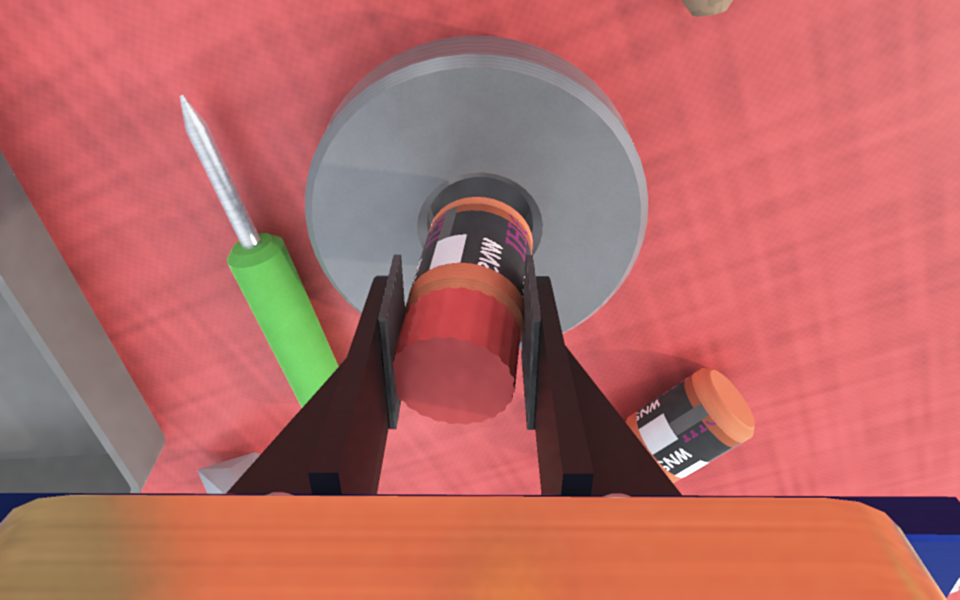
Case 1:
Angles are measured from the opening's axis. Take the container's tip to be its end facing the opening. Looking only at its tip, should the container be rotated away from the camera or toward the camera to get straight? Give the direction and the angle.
Away from the camera, 3°
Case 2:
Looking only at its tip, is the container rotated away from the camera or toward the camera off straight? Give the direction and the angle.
Toward the camera, 3°
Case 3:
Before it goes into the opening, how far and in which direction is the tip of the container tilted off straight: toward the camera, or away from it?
3° toward the camera
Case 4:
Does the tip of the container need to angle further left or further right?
Further left
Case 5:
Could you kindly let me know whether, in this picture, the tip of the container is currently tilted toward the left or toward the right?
The tip is tilted toward the right.
